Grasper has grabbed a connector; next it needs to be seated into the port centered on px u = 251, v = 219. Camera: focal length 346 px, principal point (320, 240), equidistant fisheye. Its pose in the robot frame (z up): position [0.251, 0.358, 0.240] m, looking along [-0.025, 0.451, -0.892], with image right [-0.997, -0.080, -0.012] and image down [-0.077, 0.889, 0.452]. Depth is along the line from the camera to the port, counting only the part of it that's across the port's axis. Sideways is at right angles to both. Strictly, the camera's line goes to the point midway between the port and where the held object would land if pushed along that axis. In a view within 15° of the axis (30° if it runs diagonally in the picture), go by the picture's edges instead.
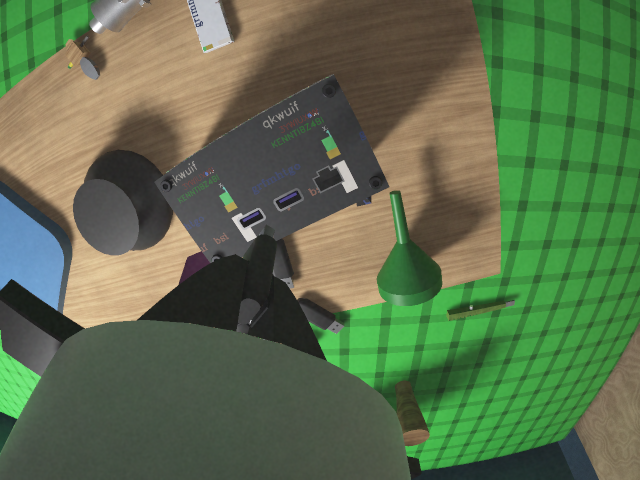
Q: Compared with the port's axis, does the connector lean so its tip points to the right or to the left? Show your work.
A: Tip at (263, 236)
30 mm back along its center line: (253, 277)
If it were straight, that would be at (250, 273)
The difference has a component of 4.3 px to the right
At about 2.77 px/mm, that's 4.3 / 2.77 = 1.6 mm
Its rear end leans asin(1.6 / 30) = 3° that way, so its tip points to the left
Answer: Left

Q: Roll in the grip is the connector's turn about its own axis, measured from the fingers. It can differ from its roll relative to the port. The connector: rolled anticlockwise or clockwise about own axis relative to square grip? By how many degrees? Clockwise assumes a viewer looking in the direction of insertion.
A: 0°

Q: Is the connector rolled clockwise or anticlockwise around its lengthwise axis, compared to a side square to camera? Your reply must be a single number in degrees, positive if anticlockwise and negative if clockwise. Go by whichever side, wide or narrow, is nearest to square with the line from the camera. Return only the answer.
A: -19

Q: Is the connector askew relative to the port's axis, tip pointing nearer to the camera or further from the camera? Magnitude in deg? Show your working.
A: If it were straight, the connector would be seen about 28° from end-on
It's seen about 31° from end-on
Its rear end leans 31 - 28 = 3° further from the camera, so its tip points nearer to the camera
Answer: Nearer, 3°

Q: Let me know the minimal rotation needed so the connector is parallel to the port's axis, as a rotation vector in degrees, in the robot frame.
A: [3, 2, 0]

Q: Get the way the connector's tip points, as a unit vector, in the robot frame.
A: [0.03, -0.05, -1.00]

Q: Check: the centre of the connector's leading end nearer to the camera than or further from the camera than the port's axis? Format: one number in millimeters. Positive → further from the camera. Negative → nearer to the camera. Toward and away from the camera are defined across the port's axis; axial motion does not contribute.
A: -8.4

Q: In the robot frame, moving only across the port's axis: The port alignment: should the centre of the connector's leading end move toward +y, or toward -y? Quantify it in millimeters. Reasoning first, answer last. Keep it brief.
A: Move to the right ≈ -8.6 mm, along [-0.94, 0.35, 0.00]
Move further from the camera ≈ 8.4 mm, along [0.35, 0.94, 0.00]
y: -8.6 × 0.35 + 8.4 × 0.94 = 4.9 mm
Answer: +y, 4.9 mm

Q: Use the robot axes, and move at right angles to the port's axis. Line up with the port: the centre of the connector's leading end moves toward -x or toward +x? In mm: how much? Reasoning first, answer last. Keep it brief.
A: Move to the right ≈ -8.6 mm, along [-0.94, 0.35, 0.00]
Move further from the camera ≈ 8.4 mm, along [0.35, 0.94, 0.00]
x: -8.6 × -0.94 + 8.4 × 0.35 = 11.0 mm
Answer: +x, 11.0 mm

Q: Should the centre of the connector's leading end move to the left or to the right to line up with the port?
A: Left

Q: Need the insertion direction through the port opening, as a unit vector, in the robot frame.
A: [0.00, 0.00, -1.00]

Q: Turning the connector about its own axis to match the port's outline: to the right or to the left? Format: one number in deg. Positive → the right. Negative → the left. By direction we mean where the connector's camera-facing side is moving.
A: 26

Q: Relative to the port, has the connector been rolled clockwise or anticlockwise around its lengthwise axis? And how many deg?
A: Anticlockwise, 26°
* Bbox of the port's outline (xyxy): [238, 209, 264, 228]
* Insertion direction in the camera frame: [0.01, -0.45, 0.89]
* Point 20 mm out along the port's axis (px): (243, 236)
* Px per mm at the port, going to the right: 1.9
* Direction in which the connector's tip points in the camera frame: [-0.02, -0.50, 0.86]
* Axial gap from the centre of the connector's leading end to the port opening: 28.6 mm
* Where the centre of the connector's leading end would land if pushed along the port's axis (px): (272, 211)
